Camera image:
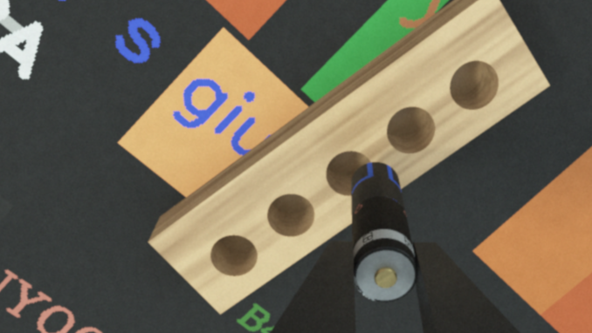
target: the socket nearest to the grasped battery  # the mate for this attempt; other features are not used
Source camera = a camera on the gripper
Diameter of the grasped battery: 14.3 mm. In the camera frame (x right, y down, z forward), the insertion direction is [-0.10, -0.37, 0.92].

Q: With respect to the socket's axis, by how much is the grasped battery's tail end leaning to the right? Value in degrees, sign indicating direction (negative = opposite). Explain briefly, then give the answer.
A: Tip at [375, 183]
50 mm back along its center line: [385, 276]
If it were straight, that would be at [404, 268]
The difference has a component of 20.2 px to the left
At about 4.56 px/mm, that's 20.2 / 4.56 = 4.4 mm
Its tail end leans asin(4.4 / 50) = 5° that way, so its tip points to the right
Answer: -5
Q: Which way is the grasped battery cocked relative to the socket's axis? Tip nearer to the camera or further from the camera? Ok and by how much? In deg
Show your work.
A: If it were straight, the grasped battery would be seen about 23° from end-on
It's seen about 24° from end-on
Its tail end leans 24 - 23 = 1° further from the camera, so its tip points nearer to the camera
Answer: nearer, 1 deg
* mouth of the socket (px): [349, 173]
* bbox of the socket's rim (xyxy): [325, 151, 373, 195]
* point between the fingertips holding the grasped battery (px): [382, 250]
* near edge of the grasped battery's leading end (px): [368, 162]
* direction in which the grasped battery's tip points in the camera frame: [-0.01, -0.41, 0.91]
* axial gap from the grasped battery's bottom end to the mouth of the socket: 12.5 mm
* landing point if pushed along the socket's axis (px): [370, 169]
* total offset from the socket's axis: 6.5 mm
